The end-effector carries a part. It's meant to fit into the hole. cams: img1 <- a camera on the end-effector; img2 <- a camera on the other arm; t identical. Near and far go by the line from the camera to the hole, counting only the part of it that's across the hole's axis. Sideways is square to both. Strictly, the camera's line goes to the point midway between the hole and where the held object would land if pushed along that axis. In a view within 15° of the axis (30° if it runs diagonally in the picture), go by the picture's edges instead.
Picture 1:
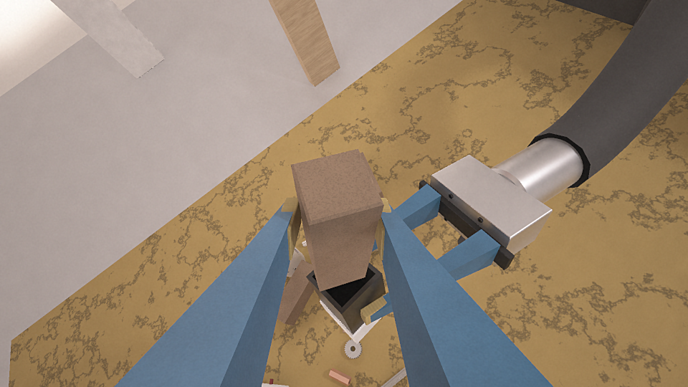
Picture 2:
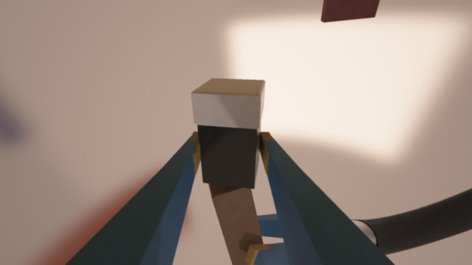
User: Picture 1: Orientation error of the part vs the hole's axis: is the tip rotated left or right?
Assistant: Left
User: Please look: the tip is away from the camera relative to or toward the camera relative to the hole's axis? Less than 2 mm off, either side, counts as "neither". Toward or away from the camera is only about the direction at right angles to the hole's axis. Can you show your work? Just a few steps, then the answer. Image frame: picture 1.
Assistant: Picture 1: tip at [335, 263], hole at [343, 275]
Picture 2: tip at [226, 180], hole at [233, 170]
Let g be the gap along the axis, d the offset away from picture 1's camera, and s the offset to the right in picture 1
s ≈ -1.7 mm
In picture 1 it looks 9.8 mm out along the axis: 0.45 g + 0.89 d + 0.01 s = 9.8
In picture 2 it looks 8.5 mm out along the axis: 0.81 g + 0.1 d + 0.58 s = 8.5
Solving: g = 11.0 mm, d = 5.4 mm
Answer: Away
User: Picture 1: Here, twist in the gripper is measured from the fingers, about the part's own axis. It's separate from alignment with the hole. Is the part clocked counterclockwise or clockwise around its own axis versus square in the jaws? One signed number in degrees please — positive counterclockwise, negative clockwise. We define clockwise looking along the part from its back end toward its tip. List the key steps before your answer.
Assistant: Across its tip, its midline runs from [315, 269] to [355, 257]
Square in the fingers, that would run from [314, 263] to [356, 263]
So it's rolled about 18° counterclockwise
Answer: 18
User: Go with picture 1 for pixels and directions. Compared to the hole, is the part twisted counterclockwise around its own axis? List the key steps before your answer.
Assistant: Across its tip, its midline runs from [315, 269] to [355, 257]
Matched to the hole, that would run from [319, 277] to [350, 249]
So it's rolled about 25° clockwise
Answer: No
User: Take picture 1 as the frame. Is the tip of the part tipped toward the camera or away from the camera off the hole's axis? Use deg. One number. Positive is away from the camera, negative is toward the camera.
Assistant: 11
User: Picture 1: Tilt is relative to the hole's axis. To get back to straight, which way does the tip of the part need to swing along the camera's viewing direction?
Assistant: Toward the camera
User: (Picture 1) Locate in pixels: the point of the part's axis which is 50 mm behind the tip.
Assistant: [335, 232]
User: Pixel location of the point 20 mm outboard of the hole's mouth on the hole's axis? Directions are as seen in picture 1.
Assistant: [338, 262]
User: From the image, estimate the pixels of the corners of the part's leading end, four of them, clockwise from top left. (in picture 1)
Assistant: [309, 250], [348, 238], [362, 276], [320, 289]
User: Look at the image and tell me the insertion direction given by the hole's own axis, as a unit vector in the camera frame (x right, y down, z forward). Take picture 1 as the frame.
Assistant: [0.18, 0.61, 0.77]
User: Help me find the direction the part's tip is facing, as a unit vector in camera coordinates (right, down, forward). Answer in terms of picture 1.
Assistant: [-0.02, 0.52, 0.85]
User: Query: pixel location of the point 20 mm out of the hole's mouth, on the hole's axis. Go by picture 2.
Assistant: [233, 188]
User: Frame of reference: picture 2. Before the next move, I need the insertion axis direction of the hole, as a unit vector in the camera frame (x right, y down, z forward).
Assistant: [0.00, -0.89, -0.46]
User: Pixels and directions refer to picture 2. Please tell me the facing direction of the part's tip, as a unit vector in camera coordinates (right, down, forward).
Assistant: [-0.21, -0.91, -0.35]
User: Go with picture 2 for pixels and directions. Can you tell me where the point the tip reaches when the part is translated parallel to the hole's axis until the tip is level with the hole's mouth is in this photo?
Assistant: [226, 170]
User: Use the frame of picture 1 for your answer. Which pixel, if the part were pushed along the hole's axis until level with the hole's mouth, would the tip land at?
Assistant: [338, 270]
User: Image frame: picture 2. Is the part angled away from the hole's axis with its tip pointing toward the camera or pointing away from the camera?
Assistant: Away
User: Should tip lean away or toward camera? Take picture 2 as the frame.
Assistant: toward
